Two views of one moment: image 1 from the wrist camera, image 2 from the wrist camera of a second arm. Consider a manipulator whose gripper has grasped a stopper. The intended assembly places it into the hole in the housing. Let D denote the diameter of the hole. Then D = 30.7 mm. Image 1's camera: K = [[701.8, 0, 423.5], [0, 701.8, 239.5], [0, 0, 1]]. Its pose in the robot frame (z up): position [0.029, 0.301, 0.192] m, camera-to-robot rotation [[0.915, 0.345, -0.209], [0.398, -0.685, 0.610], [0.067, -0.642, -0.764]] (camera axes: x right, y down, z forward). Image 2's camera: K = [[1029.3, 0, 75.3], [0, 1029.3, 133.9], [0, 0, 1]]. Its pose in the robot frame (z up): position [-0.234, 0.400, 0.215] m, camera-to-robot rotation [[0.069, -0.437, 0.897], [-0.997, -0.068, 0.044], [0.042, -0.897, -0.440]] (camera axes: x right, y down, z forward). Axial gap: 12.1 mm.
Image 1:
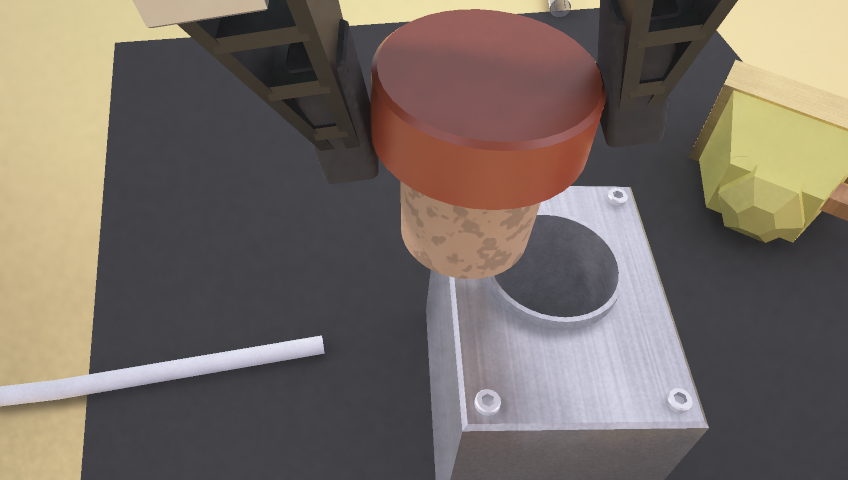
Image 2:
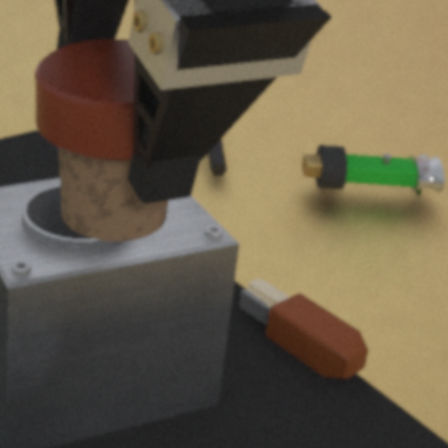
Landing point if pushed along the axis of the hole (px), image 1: (458, 263)
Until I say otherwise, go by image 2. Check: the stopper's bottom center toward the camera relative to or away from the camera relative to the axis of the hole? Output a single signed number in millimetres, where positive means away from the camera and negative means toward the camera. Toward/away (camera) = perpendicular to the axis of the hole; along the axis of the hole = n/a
-20.5
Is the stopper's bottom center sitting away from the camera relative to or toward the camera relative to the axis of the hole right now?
Toward
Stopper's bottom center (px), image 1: (464, 229)
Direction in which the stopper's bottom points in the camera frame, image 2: [-0.01, 0.89, 0.45]
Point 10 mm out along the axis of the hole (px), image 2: (80, 180)
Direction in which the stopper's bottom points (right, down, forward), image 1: [-0.06, 0.67, 0.74]
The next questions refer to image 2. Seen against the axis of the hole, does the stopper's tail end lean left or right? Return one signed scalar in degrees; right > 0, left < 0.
-2
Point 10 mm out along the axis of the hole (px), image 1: (563, 235)
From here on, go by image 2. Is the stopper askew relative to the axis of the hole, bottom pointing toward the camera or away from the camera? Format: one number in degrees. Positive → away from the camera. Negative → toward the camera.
+1
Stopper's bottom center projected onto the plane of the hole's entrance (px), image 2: (111, 251)
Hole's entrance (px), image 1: (554, 263)
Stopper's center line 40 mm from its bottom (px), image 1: (488, 77)
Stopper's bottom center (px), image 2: (114, 212)
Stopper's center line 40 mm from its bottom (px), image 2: (118, 75)
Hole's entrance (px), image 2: (78, 211)
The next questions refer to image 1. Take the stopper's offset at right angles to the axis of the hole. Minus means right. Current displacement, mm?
21.6 mm
